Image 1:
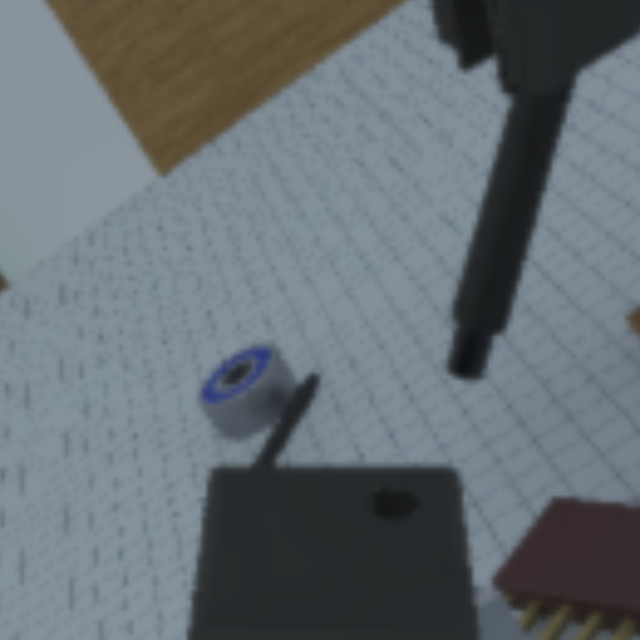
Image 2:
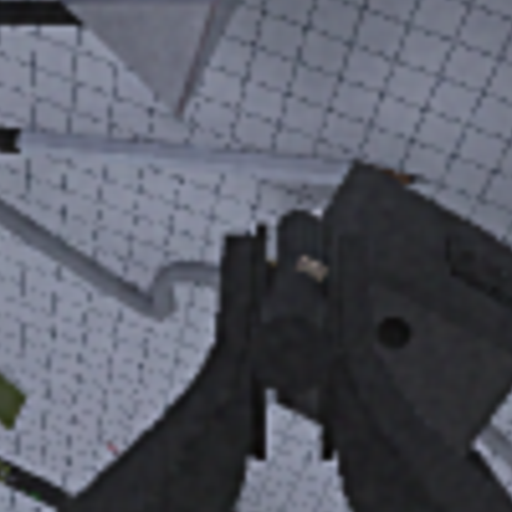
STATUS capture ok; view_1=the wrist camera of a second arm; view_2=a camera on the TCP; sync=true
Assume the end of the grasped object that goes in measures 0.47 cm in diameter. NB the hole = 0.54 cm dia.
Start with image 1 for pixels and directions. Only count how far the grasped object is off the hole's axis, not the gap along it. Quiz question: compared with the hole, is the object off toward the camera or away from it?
Away from it

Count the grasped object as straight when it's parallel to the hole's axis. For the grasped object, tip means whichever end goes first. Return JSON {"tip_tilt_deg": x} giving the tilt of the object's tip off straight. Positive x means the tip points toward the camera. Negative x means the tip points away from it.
{"tip_tilt_deg": 8}

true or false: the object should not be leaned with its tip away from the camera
false

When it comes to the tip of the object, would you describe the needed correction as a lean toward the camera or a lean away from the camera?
Away

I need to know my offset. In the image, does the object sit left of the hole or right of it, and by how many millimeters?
Right of it, 6.7 mm

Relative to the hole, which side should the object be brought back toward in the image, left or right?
Left

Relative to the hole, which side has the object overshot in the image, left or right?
Right

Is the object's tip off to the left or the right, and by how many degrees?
The left, 10°

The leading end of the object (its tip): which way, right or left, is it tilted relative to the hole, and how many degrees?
Left, 10°

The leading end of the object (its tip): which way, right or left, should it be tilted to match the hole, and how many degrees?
Right, 10°
